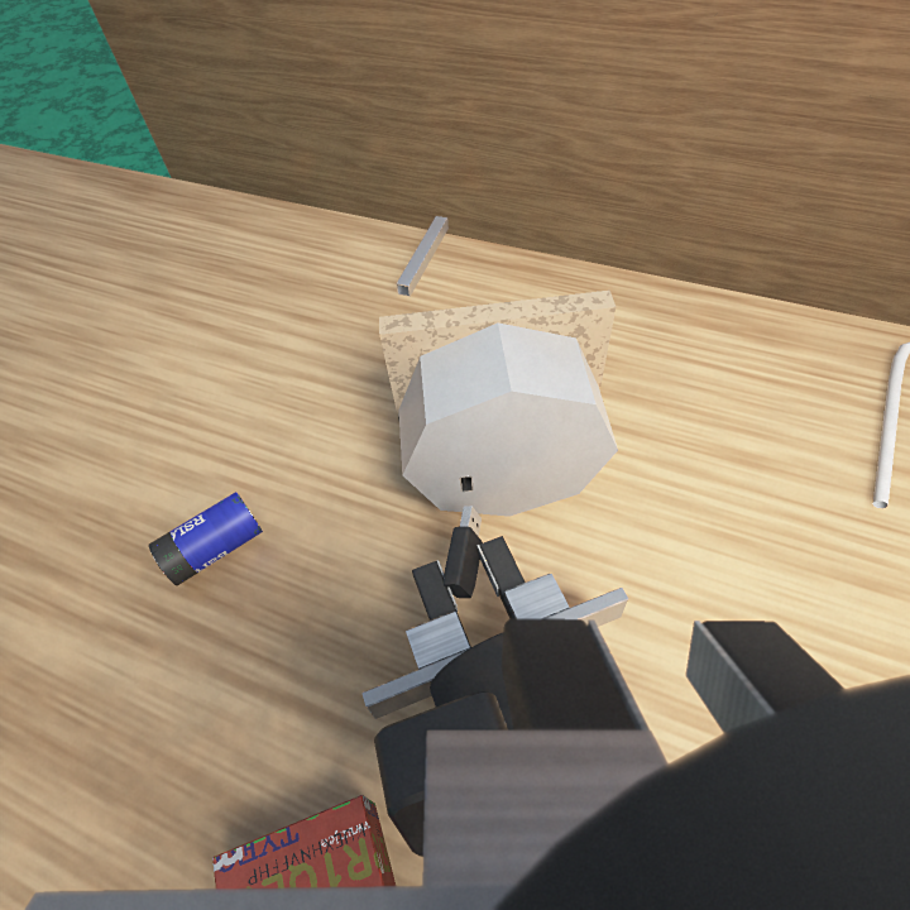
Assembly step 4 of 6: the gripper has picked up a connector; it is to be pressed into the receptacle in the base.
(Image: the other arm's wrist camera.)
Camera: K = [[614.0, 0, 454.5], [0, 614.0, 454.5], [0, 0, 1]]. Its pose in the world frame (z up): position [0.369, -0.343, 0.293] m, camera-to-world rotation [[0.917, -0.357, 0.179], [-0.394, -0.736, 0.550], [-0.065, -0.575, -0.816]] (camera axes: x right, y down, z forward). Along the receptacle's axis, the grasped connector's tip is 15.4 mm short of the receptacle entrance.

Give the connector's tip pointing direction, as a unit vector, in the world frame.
[0.56, 0.83, 0.01]
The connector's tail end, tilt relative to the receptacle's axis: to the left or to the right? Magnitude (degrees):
16° left
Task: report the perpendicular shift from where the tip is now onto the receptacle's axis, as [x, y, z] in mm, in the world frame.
[-1.2, 0.4, 1.0]
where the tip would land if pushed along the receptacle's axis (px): (469, 484)
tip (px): (472, 512)
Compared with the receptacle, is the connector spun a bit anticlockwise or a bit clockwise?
anticlockwise
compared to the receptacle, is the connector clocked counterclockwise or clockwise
counterclockwise
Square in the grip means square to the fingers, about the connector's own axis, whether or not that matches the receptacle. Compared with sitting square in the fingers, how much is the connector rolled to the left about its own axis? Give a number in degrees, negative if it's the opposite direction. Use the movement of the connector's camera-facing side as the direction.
22
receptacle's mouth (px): (466, 484)
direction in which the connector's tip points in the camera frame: [0.18, -0.82, 0.54]
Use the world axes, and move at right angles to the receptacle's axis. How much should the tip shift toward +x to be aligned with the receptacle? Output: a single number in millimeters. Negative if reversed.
-1.2
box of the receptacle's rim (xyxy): [461, 476, 472, 491]
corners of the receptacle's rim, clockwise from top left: (461, 477), (471, 476), (472, 490), (462, 491)
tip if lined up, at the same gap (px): (470, 511)
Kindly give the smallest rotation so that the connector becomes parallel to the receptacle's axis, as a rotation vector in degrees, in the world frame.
[-1, 0, 16]
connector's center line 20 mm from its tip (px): (465, 550)
